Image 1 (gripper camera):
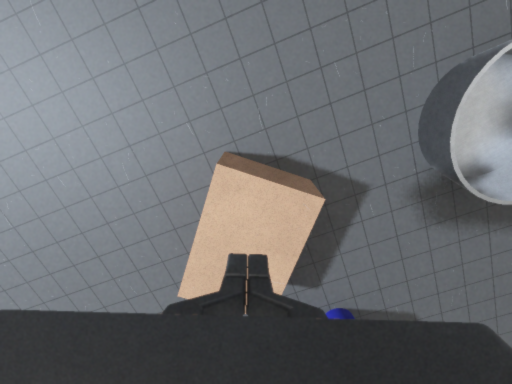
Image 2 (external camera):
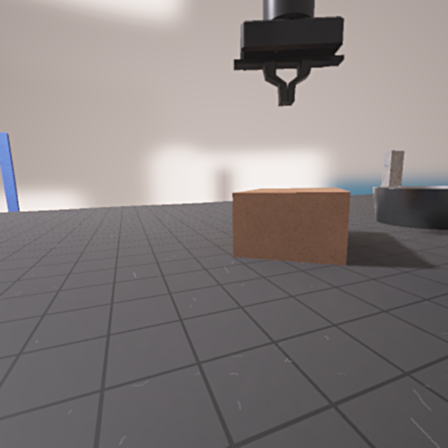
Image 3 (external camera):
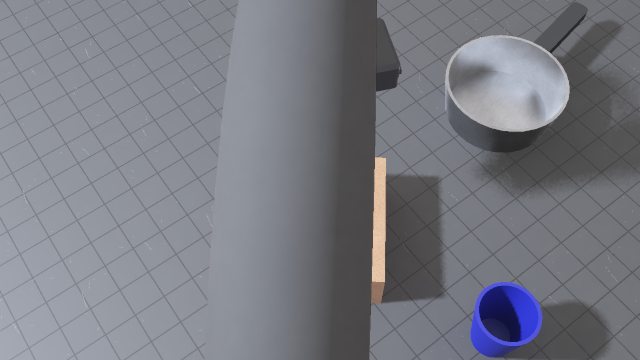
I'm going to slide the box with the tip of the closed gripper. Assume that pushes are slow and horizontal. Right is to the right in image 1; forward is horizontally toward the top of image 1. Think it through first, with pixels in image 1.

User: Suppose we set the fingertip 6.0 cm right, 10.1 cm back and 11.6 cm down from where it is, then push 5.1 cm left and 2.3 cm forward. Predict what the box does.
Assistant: Center of mass: [247, 235]
Path: [309, 283] to [260, 264]
Looking along the push, its line passes 1.5 cm left of the center of mass.
Pushing on the left turns it clockwise.
Answer: It slides, and turns clockwise by about 10° (seen from above).
